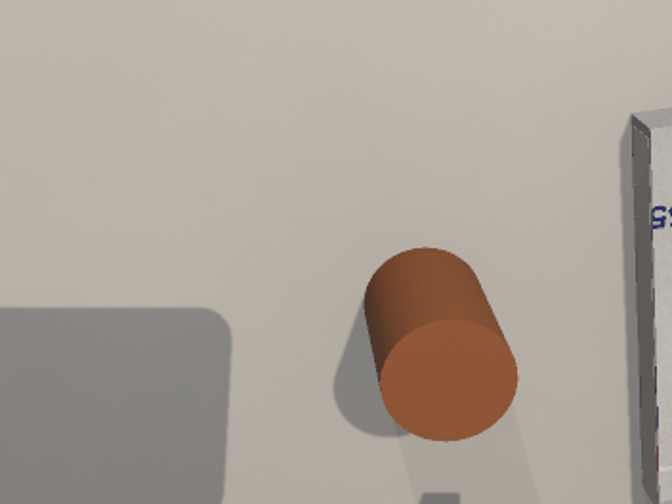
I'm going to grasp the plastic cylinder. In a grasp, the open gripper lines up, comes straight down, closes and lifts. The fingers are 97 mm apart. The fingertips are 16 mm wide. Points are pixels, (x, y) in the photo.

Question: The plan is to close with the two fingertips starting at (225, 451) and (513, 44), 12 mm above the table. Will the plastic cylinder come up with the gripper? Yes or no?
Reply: No
